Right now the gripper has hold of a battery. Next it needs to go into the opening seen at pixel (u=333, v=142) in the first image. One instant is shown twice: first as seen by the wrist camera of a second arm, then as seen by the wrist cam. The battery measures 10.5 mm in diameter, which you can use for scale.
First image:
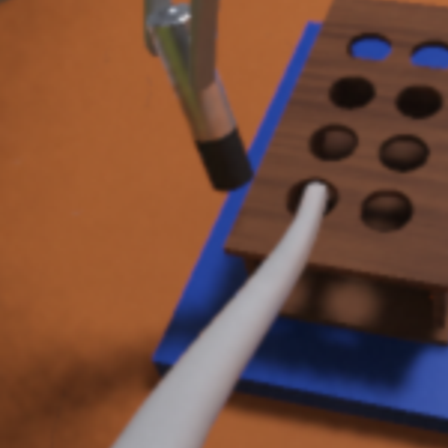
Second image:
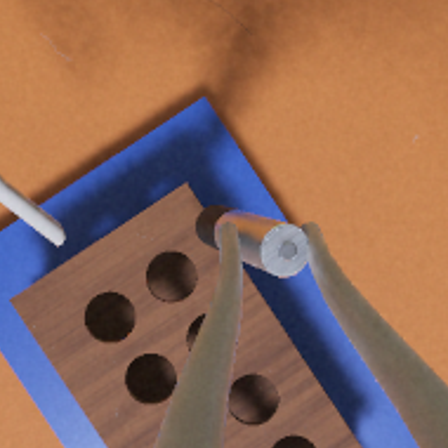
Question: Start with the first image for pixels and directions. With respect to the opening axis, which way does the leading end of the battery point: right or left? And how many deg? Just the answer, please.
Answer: Right, 5°

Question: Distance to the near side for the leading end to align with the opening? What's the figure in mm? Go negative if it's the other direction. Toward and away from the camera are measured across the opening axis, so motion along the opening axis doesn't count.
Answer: -14.1

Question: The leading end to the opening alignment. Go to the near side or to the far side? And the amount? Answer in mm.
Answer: Far side, 14.1 mm

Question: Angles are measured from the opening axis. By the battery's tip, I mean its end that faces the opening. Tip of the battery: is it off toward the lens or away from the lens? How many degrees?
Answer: Toward the lens, 16°

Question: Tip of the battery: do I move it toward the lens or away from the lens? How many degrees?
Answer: Away from the lens, 16°

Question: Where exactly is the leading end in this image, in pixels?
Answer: (233, 180)

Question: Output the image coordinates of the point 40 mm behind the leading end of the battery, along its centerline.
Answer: (176, 30)

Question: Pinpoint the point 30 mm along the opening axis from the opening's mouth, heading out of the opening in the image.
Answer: (320, 57)

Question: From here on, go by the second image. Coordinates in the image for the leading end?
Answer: (215, 225)

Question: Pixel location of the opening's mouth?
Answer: (212, 338)

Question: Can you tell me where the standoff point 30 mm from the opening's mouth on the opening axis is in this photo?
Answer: (215, 364)

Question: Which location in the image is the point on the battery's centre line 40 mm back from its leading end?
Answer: (278, 247)

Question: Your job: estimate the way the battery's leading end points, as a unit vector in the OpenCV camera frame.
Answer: [-0.29, -0.07, 0.96]

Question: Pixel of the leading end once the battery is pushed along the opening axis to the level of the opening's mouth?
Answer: (214, 223)

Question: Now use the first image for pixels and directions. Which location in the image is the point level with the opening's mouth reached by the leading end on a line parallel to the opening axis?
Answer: (240, 205)
